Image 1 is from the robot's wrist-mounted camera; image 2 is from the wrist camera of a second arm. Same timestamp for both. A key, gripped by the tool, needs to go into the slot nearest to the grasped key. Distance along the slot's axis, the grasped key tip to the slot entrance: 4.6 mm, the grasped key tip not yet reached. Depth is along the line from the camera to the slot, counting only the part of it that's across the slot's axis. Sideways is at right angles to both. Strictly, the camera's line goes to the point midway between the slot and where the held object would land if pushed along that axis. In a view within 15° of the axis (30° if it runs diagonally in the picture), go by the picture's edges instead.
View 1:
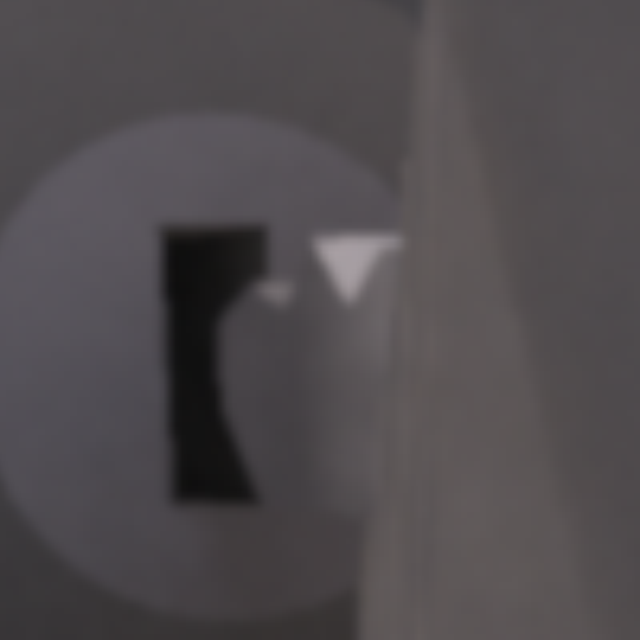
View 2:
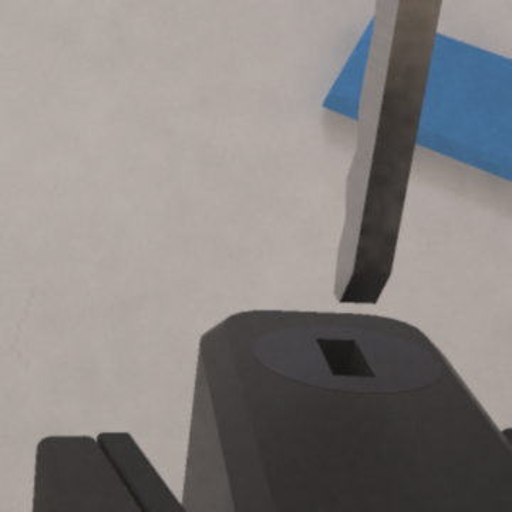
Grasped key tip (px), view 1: (270, 363)
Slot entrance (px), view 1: (218, 364)
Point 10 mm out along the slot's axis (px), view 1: (336, 362)
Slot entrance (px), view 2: (344, 357)
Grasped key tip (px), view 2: (354, 298)
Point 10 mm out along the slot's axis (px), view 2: (366, 226)
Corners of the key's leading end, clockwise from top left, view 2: (333, 293), (369, 294), (375, 304), (339, 302)
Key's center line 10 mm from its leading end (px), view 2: (378, 160)
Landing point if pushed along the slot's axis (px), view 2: (344, 357)
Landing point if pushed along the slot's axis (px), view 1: (218, 364)
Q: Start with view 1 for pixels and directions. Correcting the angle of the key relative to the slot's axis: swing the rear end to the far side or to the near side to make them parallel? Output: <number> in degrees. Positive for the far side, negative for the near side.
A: 0.0
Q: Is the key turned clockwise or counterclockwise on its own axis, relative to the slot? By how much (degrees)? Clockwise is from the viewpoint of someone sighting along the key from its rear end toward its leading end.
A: 0.0 degrees
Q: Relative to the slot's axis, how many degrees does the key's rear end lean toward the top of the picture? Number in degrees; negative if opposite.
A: 0.0
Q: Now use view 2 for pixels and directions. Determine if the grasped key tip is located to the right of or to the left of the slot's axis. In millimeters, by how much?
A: 0 mm
